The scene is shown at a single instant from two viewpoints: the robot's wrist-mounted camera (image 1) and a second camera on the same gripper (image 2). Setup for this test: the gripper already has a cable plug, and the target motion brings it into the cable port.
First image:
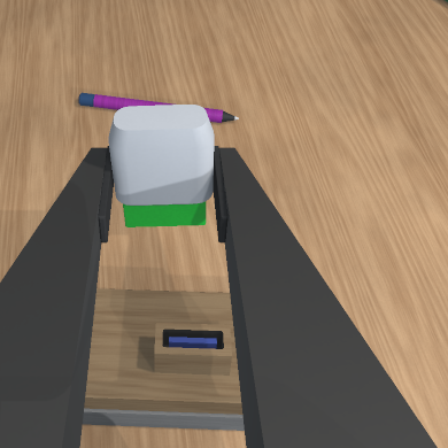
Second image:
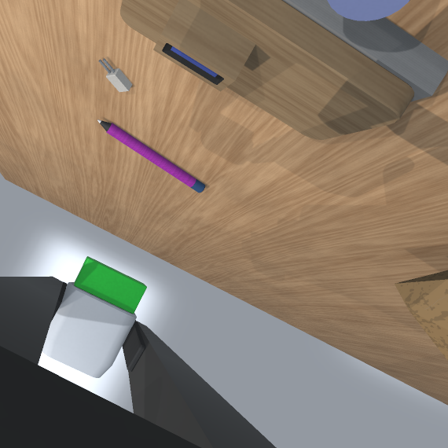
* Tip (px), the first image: [165, 217]
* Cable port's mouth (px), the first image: [193, 338]
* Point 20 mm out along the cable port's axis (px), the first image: [194, 306]
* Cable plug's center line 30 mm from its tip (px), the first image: [161, 137]
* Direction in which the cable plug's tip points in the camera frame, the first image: [0.04, 0.77, 0.64]
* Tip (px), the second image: [116, 271]
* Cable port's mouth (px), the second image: [192, 64]
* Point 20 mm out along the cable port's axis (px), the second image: [163, 117]
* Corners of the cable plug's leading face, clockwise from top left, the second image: [87, 255], [144, 283], [147, 287], [87, 257]
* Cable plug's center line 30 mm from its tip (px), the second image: [79, 346]
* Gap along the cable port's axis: 0.075 m
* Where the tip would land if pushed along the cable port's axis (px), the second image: [229, 70]
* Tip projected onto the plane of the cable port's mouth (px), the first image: [165, 364]
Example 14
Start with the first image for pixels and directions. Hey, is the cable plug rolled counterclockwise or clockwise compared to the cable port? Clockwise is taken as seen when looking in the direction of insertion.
Counterclockwise
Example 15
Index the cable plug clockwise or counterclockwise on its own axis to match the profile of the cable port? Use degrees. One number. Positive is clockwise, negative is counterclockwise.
2
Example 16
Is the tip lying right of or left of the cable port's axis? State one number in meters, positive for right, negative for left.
-0.010
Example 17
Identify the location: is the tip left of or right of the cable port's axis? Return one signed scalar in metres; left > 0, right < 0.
0.010
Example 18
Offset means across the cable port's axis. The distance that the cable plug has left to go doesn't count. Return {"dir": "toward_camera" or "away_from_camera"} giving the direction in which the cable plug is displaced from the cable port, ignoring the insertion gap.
{"dir": "toward_camera"}
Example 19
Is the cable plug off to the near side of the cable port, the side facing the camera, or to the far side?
near
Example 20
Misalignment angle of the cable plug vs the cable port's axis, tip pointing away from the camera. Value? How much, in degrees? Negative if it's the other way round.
3
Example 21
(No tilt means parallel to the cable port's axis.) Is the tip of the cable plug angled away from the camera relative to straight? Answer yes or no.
yes
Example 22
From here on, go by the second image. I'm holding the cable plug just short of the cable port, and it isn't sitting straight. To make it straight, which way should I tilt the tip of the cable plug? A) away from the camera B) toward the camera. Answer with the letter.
B
